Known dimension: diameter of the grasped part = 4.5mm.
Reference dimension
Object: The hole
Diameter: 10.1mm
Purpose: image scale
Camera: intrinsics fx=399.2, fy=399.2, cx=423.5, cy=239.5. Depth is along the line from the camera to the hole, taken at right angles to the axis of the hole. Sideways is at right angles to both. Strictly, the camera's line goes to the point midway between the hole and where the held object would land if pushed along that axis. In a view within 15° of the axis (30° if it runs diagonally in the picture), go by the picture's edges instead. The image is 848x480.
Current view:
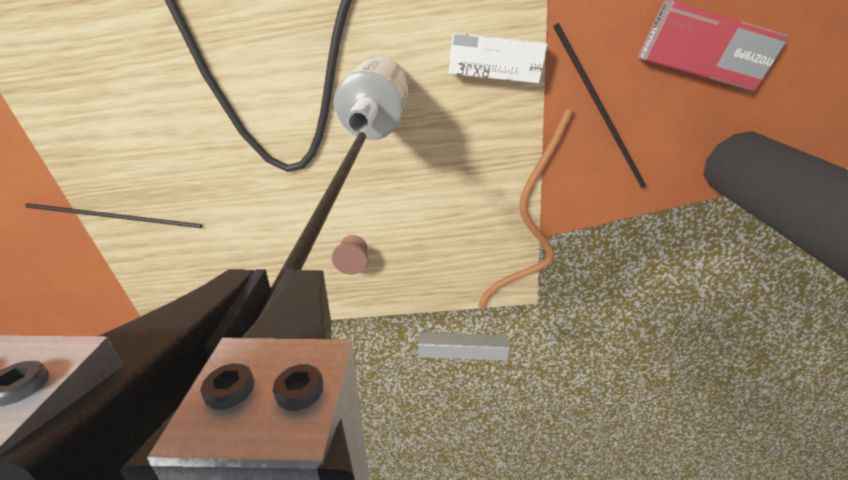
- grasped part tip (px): (362, 136)
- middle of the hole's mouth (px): (358, 122)
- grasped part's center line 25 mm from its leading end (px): (353, 152)
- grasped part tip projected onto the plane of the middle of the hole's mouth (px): (365, 129)
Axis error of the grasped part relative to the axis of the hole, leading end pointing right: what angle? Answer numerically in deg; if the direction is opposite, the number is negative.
0
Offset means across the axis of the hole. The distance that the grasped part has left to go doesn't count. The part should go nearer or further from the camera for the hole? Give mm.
Nearer, 1.3 mm.
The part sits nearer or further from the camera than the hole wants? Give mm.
Further, 1.3 mm.
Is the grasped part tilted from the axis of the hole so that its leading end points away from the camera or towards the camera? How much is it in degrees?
0 deg
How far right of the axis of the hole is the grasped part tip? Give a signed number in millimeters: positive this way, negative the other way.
5.0
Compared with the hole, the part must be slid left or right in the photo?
Left
